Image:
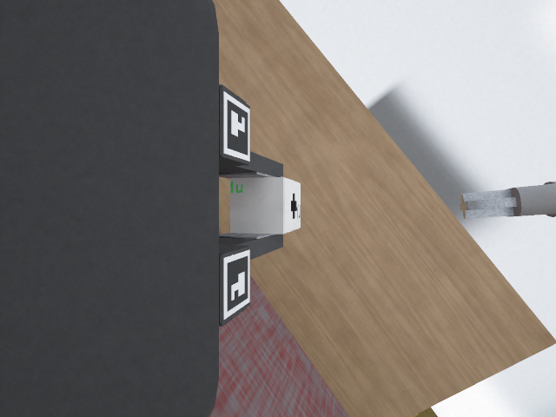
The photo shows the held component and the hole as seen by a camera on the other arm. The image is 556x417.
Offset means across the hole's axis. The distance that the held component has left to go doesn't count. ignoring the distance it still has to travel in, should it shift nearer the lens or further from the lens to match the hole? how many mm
nearer the lens, 4.4 mm
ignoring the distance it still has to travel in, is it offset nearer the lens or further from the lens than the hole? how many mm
further from the lens, 4.4 mm
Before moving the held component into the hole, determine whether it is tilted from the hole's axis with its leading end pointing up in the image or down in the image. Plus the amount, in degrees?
5.2 degrees down
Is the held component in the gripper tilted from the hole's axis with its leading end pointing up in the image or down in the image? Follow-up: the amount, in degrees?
5.2 degrees down
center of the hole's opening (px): (293, 206)
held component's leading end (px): (463, 206)
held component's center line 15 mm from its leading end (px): (507, 202)
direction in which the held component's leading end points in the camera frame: [-0.95, 0.09, 0.30]
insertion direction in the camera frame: [-0.96, 0.00, 0.28]
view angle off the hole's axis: 77.6 degrees
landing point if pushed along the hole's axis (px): (296, 206)
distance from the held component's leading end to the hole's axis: 4.4 mm
